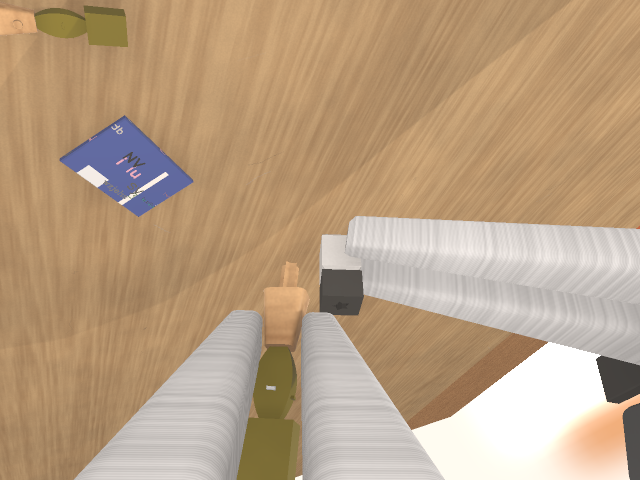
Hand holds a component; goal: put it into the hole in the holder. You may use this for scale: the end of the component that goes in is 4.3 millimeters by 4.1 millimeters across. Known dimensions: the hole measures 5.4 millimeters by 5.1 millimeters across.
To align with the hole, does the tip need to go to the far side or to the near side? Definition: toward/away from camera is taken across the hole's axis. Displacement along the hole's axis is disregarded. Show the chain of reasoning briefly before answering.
Tip at [290, 265], hole at [341, 306]
Gap along the axis ≈ 2.1 mm
Pushed straight in, it lands at [291, 258]
Its miss has a component of 47.2 px to the near side
Scale that way ≈ 1.88 px/mm
Offset = 47.2 / 1.88 = 25.1 mm
Answer: Far side
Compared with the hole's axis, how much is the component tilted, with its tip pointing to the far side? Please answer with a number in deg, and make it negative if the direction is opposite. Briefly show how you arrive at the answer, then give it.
Tip at [290, 265]
30 mm back along its center line: [274, 386]
If it were straight, that would be at [285, 384]
The difference has a component of 3.4 px to the far side
At about 1.62 px/mm, that's 3.4 / 1.62 = 2.1 mm
Its rear end leans asin(2.1 / 30) = 4° that way, so its tip points to the near side
Answer: -4
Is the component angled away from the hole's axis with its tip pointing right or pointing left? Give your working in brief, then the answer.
Tip at [290, 265]
30 mm back along its center line: [274, 386]
If it were straight, that would be at [285, 384]
The difference has a component of 11.6 px left
At about 4.72 px/mm, that's 11.6 / 4.72 = 2.5 mm
Its rear end leans asin(2.5 / 30) = 5° that way, so its tip points right
Answer: Right
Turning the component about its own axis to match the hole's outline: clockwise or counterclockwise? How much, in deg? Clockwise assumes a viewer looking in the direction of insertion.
Can't tell exactly from this view: probably between 20 deg clockwise and 7 deg counterclockwise. A closer look or another angle would help.
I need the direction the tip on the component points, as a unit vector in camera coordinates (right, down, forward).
[0.08, -0.83, 0.55]
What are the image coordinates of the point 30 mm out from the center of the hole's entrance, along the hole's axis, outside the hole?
[344, 408]
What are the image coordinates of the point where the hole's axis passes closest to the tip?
[341, 312]
